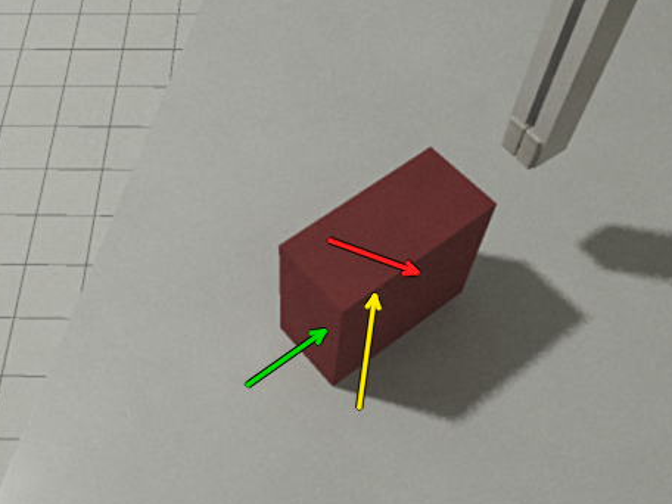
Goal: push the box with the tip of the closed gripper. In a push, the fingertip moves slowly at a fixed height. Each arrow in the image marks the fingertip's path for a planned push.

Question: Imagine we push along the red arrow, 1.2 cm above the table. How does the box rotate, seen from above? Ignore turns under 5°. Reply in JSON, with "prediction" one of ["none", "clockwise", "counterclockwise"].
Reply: {"prediction": "clockwise"}
